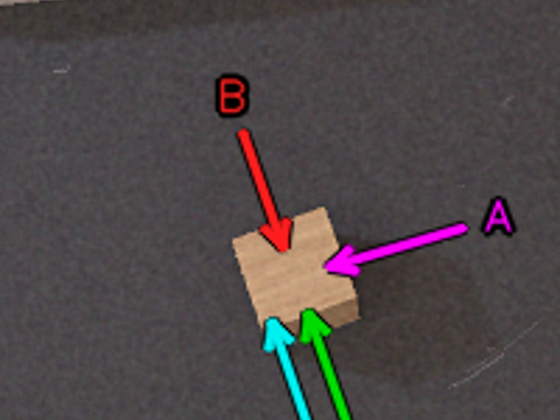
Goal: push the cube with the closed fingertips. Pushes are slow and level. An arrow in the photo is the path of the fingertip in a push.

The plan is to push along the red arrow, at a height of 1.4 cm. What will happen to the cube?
It slides along with almost no turn.
